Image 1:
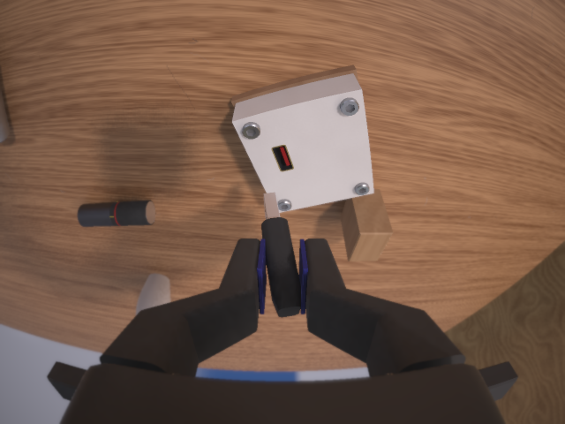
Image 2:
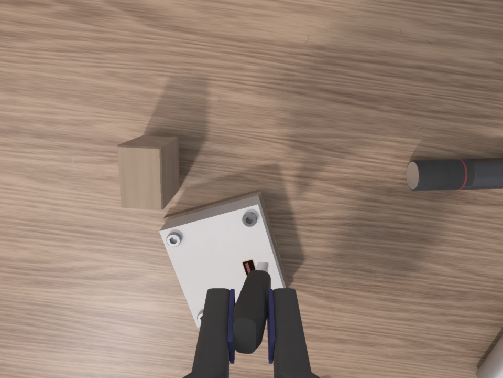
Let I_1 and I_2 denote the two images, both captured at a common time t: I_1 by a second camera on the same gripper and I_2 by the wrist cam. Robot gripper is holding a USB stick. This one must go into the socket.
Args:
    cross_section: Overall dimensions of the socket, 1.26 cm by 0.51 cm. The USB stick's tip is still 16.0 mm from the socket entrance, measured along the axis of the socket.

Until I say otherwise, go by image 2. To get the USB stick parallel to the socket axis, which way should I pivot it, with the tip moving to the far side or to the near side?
Near side
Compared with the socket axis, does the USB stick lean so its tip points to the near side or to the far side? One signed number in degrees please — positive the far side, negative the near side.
6.0
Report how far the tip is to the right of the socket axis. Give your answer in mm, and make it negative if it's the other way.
5.3
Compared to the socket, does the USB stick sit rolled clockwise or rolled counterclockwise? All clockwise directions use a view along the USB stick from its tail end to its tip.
Clockwise
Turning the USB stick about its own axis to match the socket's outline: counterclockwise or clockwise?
Counterclockwise
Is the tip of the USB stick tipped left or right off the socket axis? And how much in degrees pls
Right, 8.1 deg
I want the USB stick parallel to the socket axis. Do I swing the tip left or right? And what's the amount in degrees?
Left, 8.1 deg
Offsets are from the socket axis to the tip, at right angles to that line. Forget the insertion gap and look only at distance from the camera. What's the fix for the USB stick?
Move it away from the camera.
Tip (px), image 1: [269, 202]
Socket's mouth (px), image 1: [283, 158]
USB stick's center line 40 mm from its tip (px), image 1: [287, 304]
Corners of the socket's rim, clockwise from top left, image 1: [272, 148], [284, 145], [293, 168], [281, 171]
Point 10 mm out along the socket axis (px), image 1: [283, 175]
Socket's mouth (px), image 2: [251, 272]
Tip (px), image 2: [262, 275]
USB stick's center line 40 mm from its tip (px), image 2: [246, 330]
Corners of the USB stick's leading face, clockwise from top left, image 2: [257, 261], [268, 262], [268, 289], [257, 288]
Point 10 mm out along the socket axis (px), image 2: [250, 284]
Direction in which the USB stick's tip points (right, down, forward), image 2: [0.16, -0.17, 0.97]
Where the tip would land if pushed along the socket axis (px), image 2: [262, 257]
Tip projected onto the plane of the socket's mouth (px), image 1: [269, 173]
